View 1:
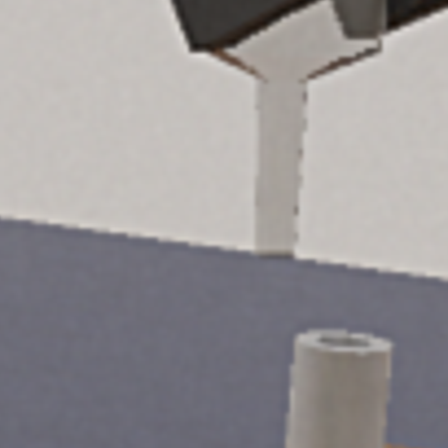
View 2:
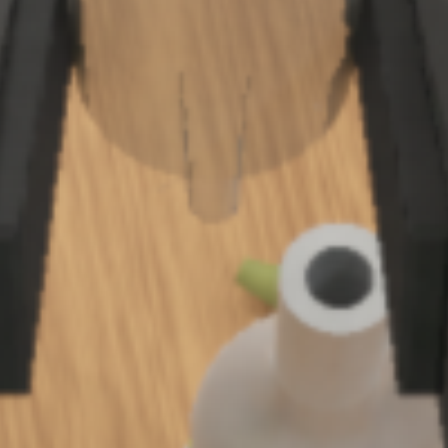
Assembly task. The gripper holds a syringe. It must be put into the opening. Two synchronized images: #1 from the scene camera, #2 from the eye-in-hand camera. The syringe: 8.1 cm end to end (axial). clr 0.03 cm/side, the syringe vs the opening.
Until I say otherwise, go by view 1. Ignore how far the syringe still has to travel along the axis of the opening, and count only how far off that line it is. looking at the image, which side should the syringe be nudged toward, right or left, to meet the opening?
right

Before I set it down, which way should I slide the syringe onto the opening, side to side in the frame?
Right

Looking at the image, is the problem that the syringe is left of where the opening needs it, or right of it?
It's left of it.

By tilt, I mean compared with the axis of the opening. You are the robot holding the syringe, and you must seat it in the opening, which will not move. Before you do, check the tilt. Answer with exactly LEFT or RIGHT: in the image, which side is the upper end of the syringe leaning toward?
LEFT

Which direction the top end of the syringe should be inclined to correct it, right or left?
It should be inclined to the right.

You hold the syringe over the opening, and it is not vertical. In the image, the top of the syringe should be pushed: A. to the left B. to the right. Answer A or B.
B

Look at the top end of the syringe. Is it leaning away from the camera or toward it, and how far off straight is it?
Away from the camera, 2 degrees

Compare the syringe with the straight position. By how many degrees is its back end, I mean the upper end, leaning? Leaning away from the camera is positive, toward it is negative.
+2°

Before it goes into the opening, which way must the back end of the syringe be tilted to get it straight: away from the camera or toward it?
The back end must be tilted 2° toward the camera.

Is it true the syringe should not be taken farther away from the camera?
No

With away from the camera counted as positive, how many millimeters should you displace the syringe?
6.6 mm

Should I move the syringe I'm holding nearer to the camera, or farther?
I should move it farther.
